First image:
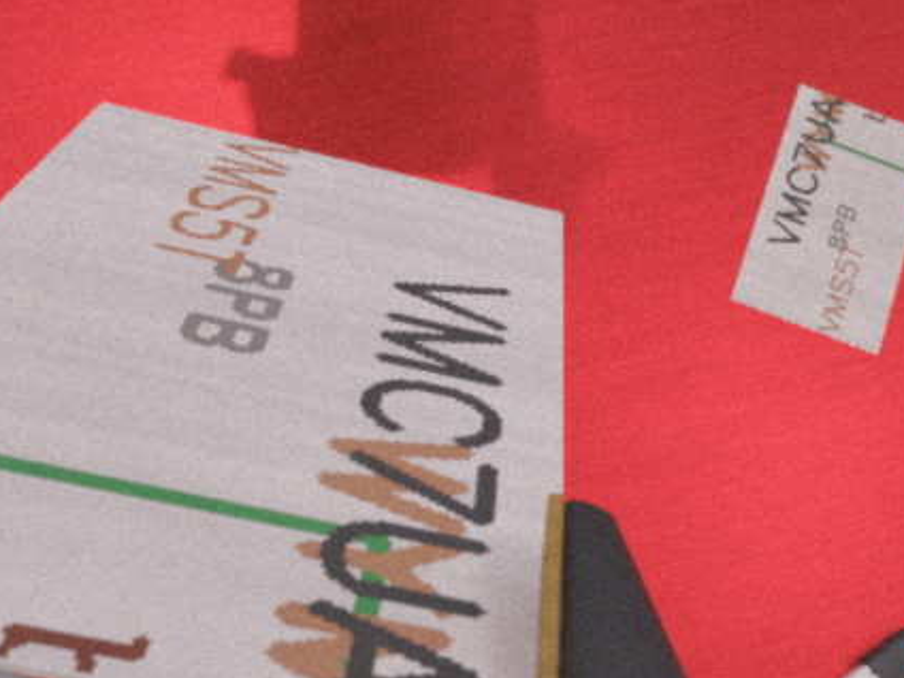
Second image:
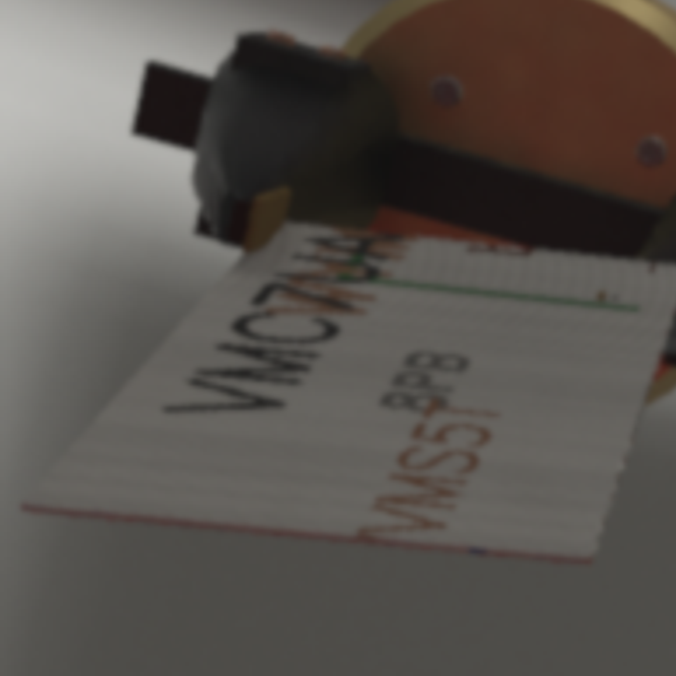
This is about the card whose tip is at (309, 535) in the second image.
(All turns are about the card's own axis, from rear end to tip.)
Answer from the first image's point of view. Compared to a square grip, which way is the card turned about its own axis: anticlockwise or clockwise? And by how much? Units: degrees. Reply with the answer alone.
10 deg clockwise
